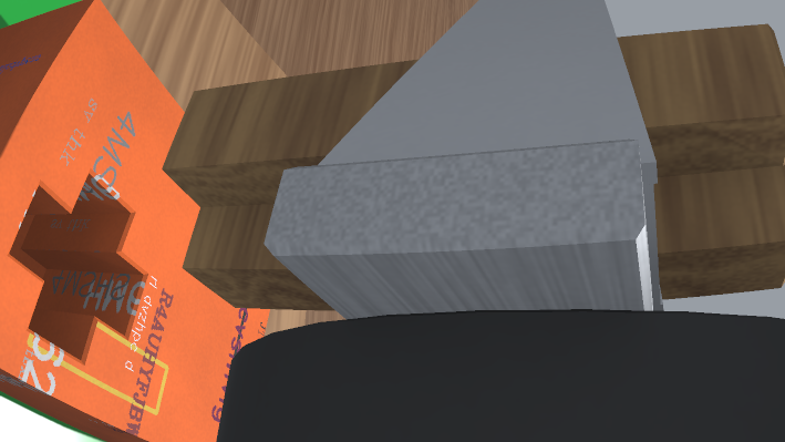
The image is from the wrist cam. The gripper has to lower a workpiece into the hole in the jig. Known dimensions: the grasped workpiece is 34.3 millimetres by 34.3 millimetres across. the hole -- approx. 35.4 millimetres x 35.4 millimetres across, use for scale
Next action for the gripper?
Move the workpiece 13 mm toward the bottom of the picture and 3 mm further from the camera. Then slide it straight in.

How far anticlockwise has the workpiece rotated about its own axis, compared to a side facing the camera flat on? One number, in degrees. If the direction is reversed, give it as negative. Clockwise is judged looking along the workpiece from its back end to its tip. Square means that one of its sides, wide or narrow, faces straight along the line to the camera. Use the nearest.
-34
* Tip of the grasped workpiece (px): (233, 192)
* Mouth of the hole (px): (84, 266)
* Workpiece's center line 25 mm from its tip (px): (367, 184)
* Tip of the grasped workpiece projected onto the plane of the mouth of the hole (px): (69, 200)
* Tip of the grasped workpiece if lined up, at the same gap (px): (249, 271)
